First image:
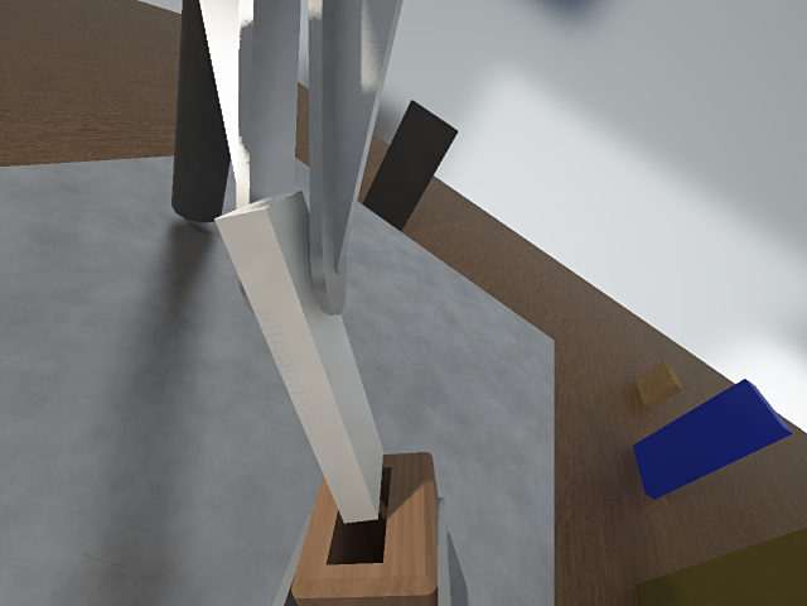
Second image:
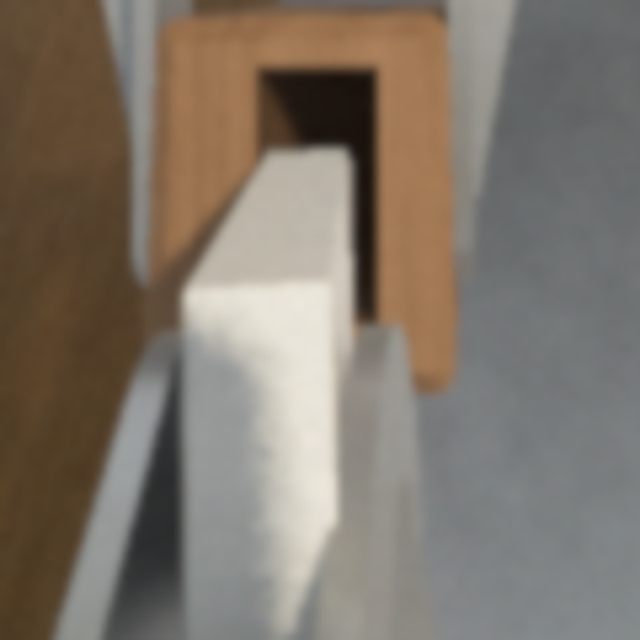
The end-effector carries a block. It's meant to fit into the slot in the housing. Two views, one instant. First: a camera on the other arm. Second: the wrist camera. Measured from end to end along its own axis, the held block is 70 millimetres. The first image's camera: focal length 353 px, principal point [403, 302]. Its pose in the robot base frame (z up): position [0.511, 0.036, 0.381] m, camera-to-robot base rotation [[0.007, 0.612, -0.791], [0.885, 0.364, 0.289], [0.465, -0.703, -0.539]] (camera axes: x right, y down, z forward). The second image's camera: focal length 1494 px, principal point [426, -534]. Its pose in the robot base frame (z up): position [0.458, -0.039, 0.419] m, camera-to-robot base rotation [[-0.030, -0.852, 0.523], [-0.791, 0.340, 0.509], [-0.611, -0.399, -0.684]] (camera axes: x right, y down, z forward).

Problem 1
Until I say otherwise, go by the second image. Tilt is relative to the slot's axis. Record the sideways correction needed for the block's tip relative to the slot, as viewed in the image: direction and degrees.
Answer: Right, 4°
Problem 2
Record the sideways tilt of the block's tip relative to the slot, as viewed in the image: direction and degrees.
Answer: Left, 4°
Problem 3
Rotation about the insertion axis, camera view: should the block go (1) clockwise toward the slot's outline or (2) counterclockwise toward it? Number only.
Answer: 1
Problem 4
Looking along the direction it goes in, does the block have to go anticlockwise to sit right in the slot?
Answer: No
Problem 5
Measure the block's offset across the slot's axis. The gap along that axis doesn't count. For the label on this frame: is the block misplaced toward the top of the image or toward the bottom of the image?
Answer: Bottom
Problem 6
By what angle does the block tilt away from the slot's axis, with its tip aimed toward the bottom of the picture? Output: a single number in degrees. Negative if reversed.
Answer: 0
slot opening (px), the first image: [362, 510]
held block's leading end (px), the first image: [365, 483]
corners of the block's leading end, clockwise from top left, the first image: [355, 455], [383, 451], [378, 519], [344, 523]
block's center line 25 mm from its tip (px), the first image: [338, 407]
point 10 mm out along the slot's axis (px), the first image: [354, 481]
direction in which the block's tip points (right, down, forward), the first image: [0.20, 0.89, 0.41]
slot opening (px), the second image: [316, 193]
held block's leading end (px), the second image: [310, 258]
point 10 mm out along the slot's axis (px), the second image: [306, 208]
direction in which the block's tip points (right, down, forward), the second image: [-0.04, 0.33, 0.94]
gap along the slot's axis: 2 mm
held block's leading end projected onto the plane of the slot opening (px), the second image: [312, 254]
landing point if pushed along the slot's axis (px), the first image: [367, 489]
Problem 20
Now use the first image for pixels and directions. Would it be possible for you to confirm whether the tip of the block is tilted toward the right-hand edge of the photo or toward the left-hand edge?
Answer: It is tilted toward the right-hand edge.
